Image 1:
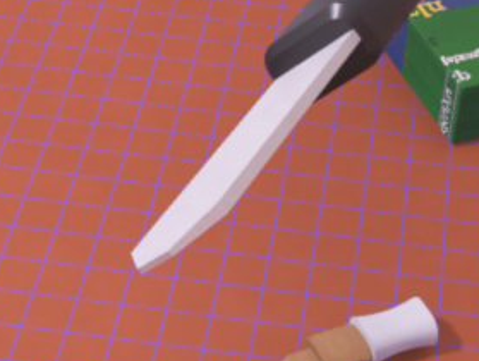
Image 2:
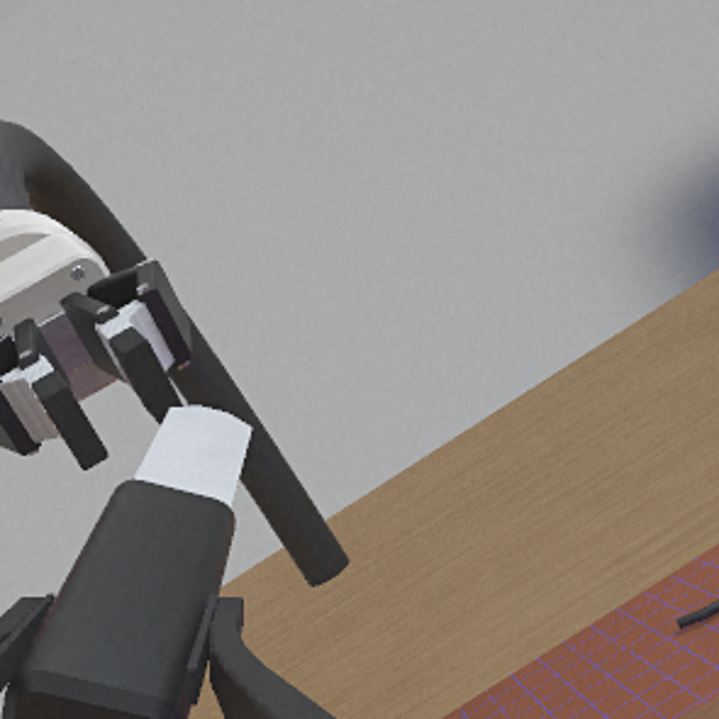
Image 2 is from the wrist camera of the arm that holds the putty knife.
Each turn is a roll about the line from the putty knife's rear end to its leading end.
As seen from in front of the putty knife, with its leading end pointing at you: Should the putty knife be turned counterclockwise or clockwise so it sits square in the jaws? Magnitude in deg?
Clockwise, 14°
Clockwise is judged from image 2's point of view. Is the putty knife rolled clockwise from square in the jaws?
Yes
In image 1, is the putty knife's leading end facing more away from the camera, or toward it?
Toward
